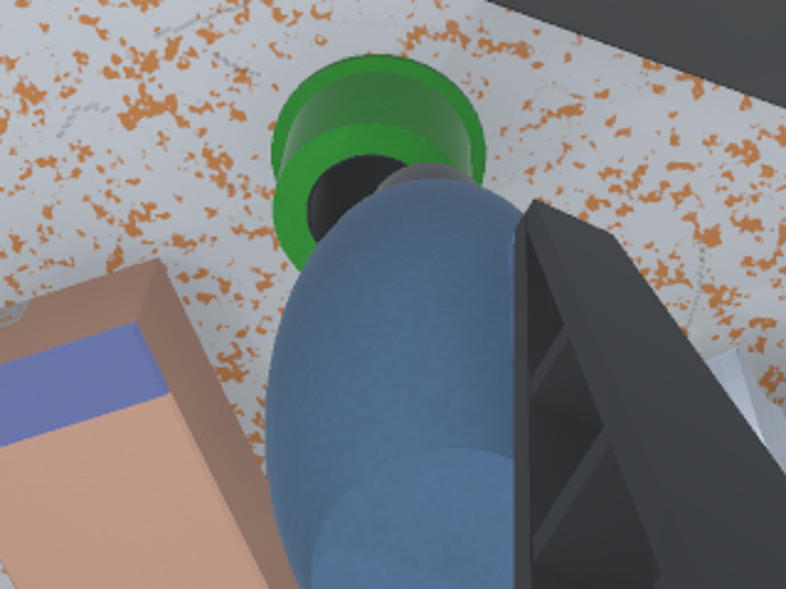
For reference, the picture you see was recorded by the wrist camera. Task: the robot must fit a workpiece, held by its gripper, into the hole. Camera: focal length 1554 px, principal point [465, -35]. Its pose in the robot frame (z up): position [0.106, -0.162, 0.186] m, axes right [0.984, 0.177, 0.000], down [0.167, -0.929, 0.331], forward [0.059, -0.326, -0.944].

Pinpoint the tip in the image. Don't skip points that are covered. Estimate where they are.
[428, 217]
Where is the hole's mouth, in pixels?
[372, 213]
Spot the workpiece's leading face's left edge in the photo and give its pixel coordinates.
[370, 214]
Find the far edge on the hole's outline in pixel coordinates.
[367, 267]
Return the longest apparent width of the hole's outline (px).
123 px
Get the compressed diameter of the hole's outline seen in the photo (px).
109 px
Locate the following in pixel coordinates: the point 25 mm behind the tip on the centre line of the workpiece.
[434, 314]
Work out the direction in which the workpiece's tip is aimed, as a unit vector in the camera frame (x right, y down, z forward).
[-0.05, -0.24, 0.97]
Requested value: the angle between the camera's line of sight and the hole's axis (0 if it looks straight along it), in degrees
29 deg
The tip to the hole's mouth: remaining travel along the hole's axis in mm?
4.3 mm
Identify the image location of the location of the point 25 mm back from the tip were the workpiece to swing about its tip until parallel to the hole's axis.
[422, 334]
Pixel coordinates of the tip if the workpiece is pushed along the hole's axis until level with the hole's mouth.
[429, 200]
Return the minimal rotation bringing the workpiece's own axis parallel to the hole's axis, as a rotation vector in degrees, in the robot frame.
[6, -2, 0]
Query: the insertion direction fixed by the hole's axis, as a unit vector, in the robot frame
[0.00, 0.00, -1.00]
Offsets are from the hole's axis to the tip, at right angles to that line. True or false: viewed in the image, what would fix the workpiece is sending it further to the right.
False
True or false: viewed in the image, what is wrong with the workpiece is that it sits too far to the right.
True
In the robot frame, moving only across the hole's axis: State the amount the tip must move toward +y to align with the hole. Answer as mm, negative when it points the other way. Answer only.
-3.0
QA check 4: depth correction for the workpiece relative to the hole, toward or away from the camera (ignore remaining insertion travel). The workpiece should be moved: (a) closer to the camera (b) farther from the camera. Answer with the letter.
b
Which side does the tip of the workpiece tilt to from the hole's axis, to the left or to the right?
Left
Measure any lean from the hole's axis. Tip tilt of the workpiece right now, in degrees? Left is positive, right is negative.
+2°
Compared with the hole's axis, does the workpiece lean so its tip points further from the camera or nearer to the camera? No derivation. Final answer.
Further
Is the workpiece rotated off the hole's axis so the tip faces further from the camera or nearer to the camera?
Further
